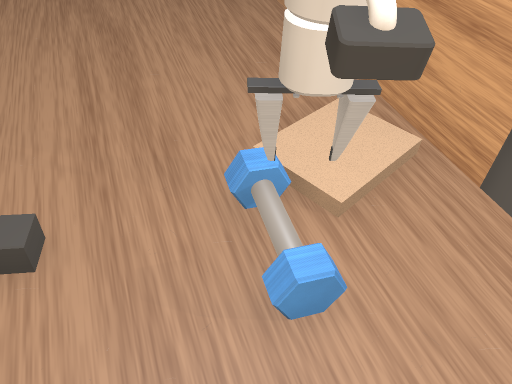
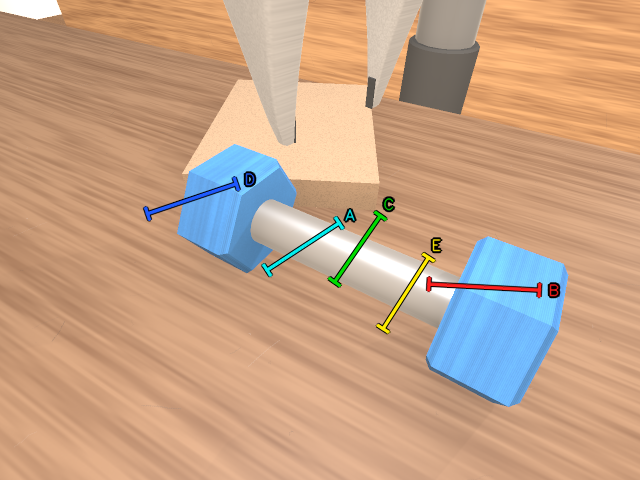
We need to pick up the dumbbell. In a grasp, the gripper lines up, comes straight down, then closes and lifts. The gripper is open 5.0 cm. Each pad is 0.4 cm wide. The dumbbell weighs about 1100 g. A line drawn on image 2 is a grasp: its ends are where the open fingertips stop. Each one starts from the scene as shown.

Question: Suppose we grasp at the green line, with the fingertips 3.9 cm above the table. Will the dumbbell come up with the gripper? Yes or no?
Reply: No

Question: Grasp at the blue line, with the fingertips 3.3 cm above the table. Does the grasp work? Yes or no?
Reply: No
